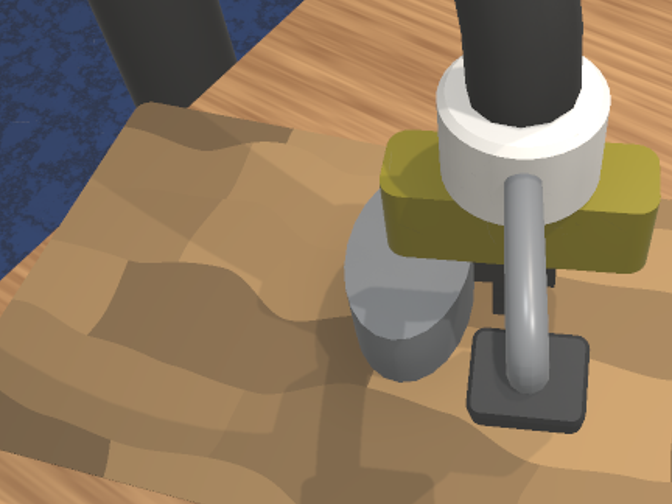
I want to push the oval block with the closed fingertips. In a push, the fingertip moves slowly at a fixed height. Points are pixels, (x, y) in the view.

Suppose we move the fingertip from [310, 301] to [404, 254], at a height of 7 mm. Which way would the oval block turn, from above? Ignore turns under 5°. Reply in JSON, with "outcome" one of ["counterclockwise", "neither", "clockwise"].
{"outcome": "clockwise"}
